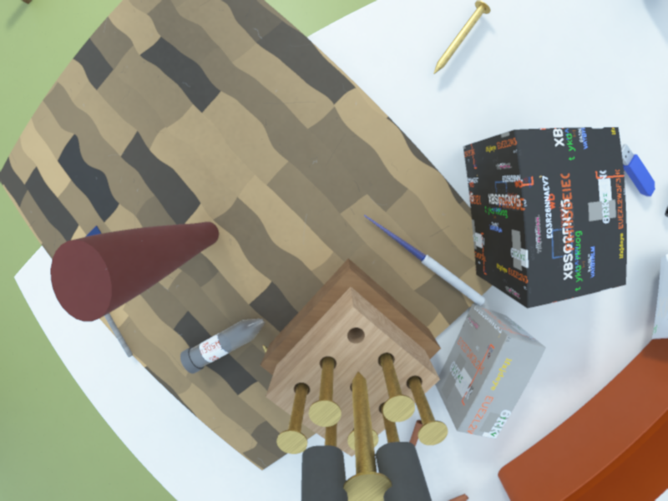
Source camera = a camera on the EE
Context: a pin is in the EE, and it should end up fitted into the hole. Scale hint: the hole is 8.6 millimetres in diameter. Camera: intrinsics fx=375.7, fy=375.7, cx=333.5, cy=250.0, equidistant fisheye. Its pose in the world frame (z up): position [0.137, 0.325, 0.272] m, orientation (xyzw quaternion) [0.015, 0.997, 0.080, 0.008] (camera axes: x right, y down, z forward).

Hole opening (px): (356, 335)
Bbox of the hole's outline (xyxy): [347, 327, 364, 343]
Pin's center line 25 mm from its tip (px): (361, 404)
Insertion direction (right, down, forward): [0.01, -0.16, 0.99]
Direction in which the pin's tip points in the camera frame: [0.02, -0.15, 0.99]
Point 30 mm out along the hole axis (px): (359, 362)
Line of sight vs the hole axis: 22.3 degrees
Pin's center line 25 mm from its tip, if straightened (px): (361, 404)
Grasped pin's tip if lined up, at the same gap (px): (359, 363)
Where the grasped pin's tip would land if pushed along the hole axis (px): (355, 343)

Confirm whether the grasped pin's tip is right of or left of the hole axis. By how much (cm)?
0.07 cm left

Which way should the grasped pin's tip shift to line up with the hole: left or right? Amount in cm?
0.07 cm right

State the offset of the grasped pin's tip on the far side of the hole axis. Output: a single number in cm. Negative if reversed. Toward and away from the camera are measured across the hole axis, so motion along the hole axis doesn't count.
0.41

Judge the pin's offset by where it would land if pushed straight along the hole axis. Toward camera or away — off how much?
4.1 mm away from the camera.

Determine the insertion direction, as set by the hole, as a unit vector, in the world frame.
[0.00, 0.00, -1.00]

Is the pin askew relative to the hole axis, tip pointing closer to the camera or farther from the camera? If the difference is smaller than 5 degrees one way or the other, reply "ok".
ok

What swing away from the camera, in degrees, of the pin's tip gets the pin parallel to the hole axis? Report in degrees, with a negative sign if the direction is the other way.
-0.4

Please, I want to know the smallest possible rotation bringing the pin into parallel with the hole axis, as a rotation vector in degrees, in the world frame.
[0, -1, 0]

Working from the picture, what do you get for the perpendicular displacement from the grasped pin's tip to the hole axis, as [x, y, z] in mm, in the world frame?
[-0.3, -4.1, 0.0]
